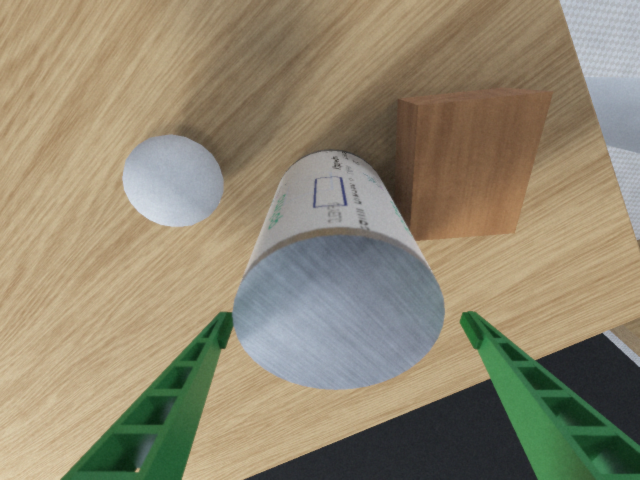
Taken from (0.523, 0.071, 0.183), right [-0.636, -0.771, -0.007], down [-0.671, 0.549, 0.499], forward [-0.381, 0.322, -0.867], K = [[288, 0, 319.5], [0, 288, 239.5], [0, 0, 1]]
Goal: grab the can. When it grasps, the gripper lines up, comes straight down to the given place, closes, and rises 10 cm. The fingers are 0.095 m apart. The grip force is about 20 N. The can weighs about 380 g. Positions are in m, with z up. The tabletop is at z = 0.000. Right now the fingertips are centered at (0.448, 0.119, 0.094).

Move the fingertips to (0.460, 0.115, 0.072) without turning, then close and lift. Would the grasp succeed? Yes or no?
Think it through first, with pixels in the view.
Open fingertips: (233, 263) and (437, 262)
Their height above the table: 0.072 m
Way in: clear.
The fingers overlap it by 0.038 m from their tips.
Width at the pads: 0.073 m
Once gripped, the pads press on it head-on.
Weight: about 380 g
Center of mass: (332, 245), 0.001 m horizontally from the middle of where it's gripped
The pads can hold that.
Answer: Yes
